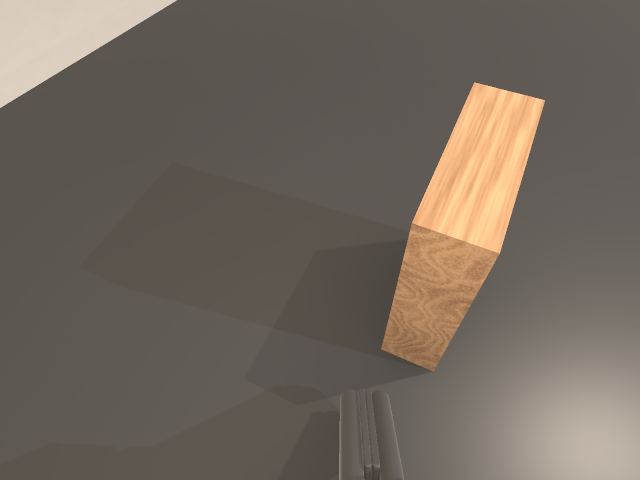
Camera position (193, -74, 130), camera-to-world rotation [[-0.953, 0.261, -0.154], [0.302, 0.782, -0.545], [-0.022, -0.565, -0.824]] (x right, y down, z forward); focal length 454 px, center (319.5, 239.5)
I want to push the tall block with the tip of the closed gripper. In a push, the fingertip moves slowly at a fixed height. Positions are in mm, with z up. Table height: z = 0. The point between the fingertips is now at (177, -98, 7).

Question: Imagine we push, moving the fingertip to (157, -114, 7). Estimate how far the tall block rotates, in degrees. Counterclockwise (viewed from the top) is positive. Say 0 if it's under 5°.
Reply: 0

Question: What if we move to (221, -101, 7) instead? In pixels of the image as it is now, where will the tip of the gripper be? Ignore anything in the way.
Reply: (191, 462)

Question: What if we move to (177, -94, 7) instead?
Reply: (369, 435)

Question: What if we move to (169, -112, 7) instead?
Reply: (369, 358)

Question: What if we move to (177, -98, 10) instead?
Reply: (364, 416)
